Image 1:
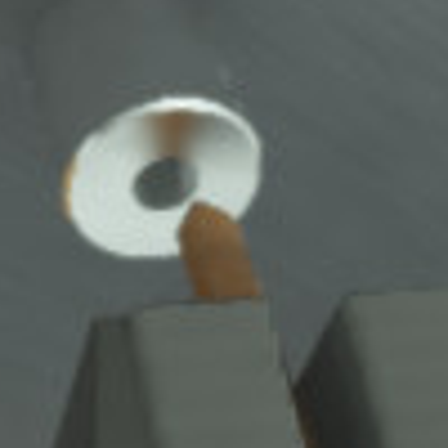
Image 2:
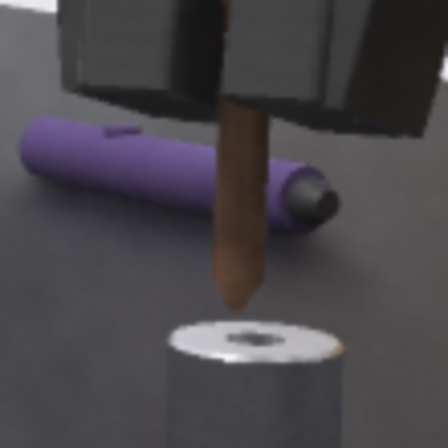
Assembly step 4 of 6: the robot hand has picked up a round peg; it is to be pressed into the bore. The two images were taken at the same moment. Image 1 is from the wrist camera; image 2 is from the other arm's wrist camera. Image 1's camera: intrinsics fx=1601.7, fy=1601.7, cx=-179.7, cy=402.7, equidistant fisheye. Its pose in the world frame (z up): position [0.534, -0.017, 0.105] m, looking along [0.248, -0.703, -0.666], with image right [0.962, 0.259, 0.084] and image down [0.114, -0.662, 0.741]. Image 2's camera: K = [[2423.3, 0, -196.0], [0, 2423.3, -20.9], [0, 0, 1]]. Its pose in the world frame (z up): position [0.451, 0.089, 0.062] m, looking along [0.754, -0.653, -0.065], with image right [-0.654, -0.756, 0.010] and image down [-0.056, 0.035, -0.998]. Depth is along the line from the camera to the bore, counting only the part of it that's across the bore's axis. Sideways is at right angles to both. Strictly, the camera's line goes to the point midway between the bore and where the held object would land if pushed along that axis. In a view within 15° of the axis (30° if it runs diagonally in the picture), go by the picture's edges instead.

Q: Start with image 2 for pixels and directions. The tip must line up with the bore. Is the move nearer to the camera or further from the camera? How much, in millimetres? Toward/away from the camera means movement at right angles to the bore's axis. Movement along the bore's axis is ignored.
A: 0.7 mm nearer

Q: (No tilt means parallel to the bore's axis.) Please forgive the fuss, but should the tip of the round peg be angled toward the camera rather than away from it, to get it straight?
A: No

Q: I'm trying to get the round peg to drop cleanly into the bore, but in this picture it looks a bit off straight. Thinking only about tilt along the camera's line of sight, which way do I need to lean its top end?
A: Toward the camera
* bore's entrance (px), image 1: (165, 184)
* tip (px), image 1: (196, 204)
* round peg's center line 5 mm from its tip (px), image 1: (213, 252)
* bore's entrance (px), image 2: (255, 339)
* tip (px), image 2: (236, 310)
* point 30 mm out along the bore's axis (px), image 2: (262, 3)
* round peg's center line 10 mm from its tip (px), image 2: (240, 199)
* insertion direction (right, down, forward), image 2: [-0.01, 1.00, 0.07]
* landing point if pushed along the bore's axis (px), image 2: (236, 336)
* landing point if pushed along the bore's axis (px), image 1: (188, 183)
